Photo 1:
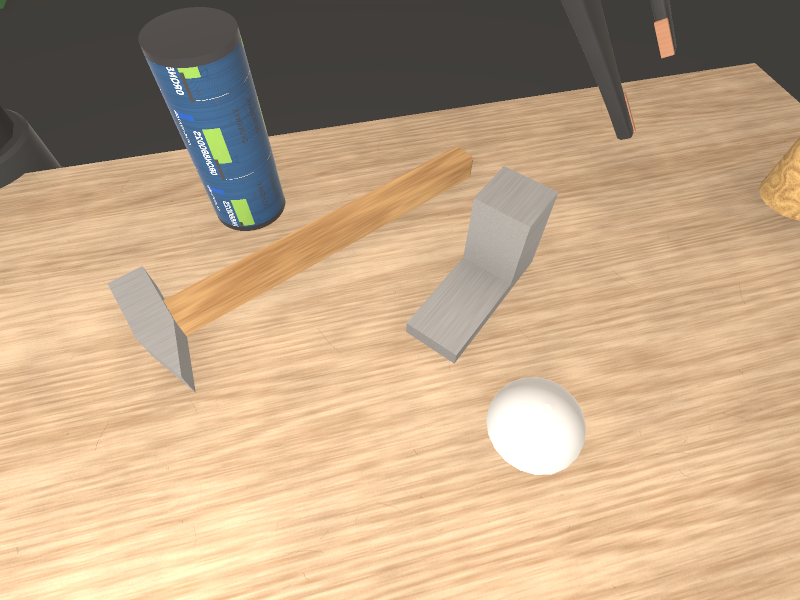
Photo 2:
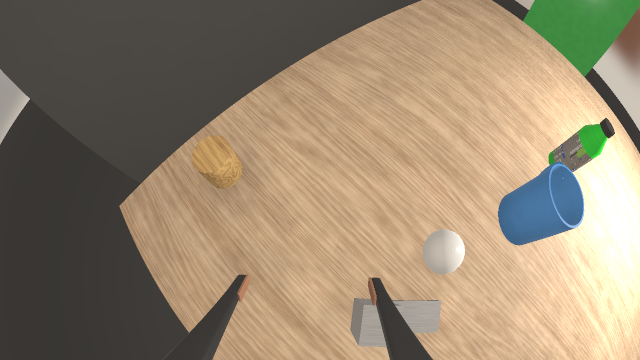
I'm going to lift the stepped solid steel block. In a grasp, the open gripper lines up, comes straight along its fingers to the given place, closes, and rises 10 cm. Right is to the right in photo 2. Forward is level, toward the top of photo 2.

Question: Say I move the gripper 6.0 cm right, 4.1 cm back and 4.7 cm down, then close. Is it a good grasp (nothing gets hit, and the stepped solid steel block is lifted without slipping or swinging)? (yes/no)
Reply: no

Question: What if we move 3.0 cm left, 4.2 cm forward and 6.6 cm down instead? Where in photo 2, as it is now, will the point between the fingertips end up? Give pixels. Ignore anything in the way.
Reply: [280, 234]

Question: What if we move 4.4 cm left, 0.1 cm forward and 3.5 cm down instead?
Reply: [256, 277]
